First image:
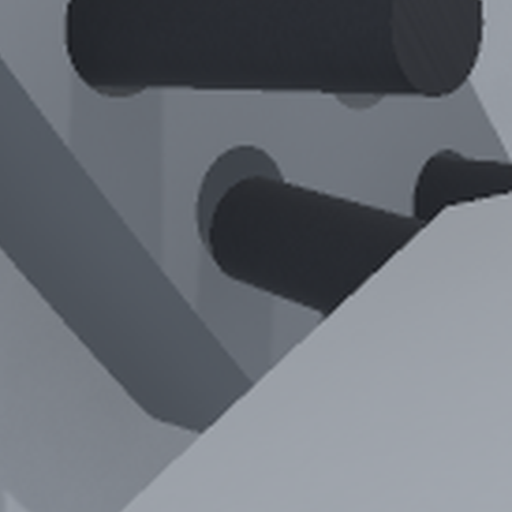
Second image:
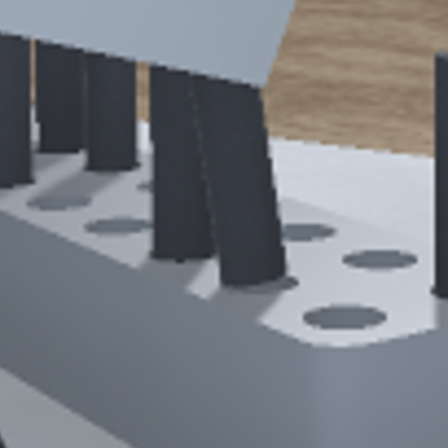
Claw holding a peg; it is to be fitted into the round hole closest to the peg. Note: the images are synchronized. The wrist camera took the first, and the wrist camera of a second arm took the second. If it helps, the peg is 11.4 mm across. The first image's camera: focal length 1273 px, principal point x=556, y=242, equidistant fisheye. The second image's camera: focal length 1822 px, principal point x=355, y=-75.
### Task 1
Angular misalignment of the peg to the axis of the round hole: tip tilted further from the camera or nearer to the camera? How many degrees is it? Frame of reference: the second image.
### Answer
4° further
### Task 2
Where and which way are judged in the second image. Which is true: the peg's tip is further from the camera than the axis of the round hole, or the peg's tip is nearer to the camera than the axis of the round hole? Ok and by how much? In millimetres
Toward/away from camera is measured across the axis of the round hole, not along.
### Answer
1.9 mm nearer
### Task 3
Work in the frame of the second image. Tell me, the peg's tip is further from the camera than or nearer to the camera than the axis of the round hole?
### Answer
Nearer
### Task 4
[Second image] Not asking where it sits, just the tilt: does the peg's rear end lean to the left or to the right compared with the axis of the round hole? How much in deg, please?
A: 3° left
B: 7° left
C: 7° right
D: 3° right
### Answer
B
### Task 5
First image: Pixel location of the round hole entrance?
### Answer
x=243, y=208
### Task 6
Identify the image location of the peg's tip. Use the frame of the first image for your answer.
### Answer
x=252, y=228
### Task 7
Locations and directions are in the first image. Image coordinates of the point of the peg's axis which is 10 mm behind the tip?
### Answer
x=312, y=248
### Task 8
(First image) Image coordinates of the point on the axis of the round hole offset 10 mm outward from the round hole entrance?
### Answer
x=309, y=215
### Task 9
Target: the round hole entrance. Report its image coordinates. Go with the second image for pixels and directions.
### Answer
x=259, y=282
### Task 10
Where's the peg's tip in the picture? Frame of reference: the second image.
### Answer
x=254, y=274
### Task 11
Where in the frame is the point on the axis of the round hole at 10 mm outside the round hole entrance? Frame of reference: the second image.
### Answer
x=258, y=224
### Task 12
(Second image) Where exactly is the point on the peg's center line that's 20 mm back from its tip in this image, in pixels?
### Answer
x=236, y=160
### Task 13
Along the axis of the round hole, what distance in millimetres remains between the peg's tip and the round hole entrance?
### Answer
2.0 mm
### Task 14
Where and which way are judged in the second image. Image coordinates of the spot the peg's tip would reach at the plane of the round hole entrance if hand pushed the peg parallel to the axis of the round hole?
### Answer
x=254, y=286
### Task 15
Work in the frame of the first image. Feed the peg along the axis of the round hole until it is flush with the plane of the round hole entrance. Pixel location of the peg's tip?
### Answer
x=240, y=227
